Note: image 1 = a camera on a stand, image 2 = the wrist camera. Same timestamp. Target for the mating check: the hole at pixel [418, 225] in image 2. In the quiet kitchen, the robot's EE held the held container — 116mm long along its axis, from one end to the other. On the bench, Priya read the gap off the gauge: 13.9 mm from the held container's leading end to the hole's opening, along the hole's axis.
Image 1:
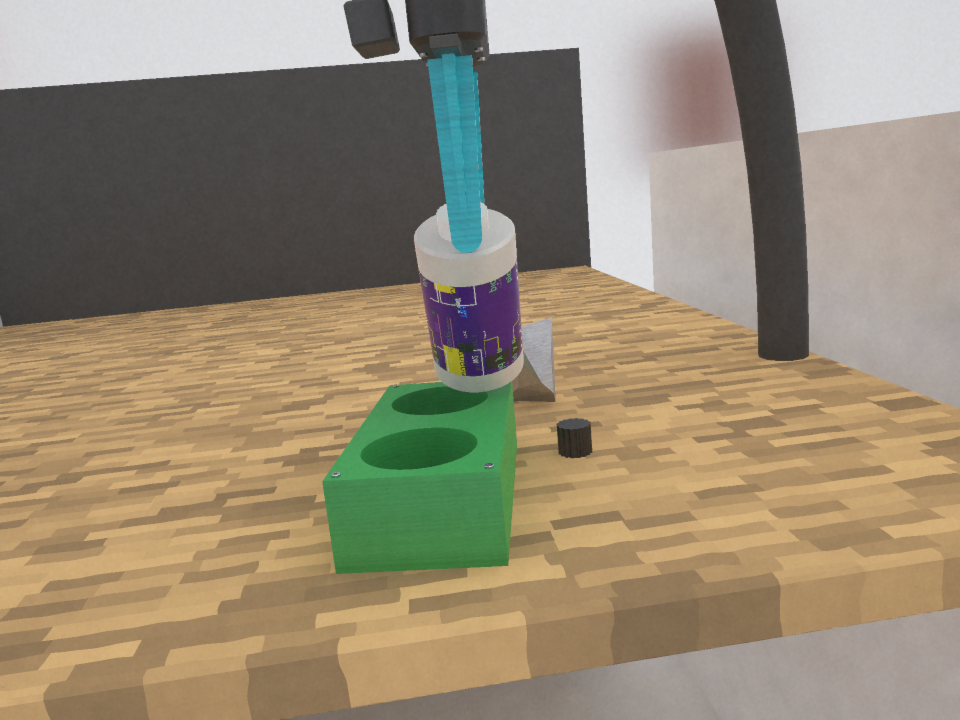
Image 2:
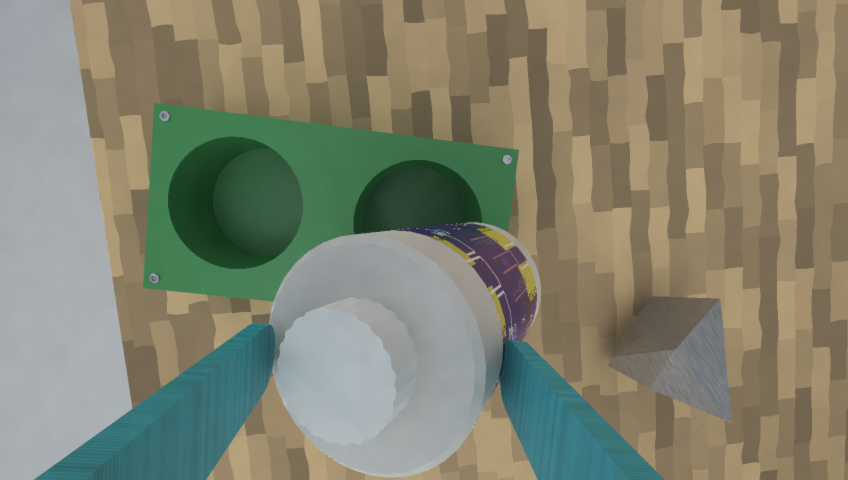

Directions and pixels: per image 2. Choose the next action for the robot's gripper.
Swing the held container's tail end 24.7° right, pivoting on its leading end. Shift the held container 25.6 mm left and 28.1 mm toward the top of the picture. Then push it straight in.
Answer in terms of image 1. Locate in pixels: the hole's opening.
(439, 399)
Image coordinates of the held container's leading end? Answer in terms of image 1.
(479, 365)
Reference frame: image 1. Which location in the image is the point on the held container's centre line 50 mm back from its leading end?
(472, 304)
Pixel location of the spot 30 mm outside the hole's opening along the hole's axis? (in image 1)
(435, 354)
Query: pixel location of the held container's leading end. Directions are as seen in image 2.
(474, 287)
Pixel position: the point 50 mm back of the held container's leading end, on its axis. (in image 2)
(437, 310)
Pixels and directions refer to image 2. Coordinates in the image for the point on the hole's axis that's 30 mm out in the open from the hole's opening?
(421, 229)
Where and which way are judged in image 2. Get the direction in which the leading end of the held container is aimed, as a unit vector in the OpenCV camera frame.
[0.37, -0.07, 0.93]
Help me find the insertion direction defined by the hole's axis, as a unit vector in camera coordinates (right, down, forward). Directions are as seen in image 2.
[-0.05, -0.10, 0.99]
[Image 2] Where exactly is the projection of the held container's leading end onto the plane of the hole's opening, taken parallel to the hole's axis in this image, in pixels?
(469, 281)
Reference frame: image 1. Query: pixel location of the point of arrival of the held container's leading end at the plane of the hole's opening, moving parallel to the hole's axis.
(481, 385)
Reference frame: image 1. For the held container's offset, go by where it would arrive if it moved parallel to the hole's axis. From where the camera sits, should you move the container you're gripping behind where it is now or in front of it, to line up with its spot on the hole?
In front
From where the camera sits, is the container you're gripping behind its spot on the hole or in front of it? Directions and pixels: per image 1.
Behind
